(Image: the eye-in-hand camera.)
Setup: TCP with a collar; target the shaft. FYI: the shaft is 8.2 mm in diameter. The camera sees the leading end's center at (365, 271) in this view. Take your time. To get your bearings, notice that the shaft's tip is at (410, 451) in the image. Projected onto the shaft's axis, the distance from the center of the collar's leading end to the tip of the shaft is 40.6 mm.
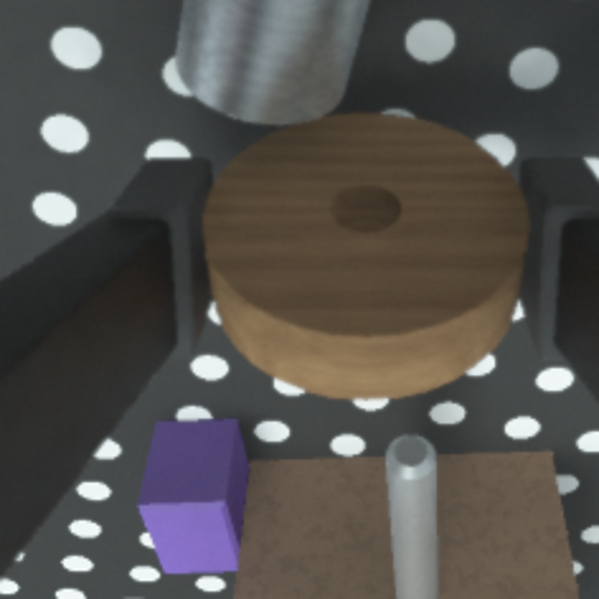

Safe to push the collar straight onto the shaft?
No. Swing the collar's tail end 3° to the left, pivoting on its leading end. Shift the collar 5 mm to the right and 1 mm toward the viewer. Then guide it straight on.
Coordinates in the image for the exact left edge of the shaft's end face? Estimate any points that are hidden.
(394, 452)
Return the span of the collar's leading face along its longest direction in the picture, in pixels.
307 px
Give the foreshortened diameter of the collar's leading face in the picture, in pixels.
227 px
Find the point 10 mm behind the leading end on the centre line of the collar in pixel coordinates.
(365, 217)
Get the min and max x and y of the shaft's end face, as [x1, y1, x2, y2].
[394, 437, 427, 466]
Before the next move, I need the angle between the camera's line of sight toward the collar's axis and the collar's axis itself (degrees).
44°
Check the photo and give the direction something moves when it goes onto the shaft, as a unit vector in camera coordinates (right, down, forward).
[0.06, 0.82, 0.57]
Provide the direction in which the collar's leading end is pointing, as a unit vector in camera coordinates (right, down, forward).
[0.00, 0.81, 0.59]
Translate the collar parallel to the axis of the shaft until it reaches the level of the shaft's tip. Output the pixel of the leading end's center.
(379, 446)
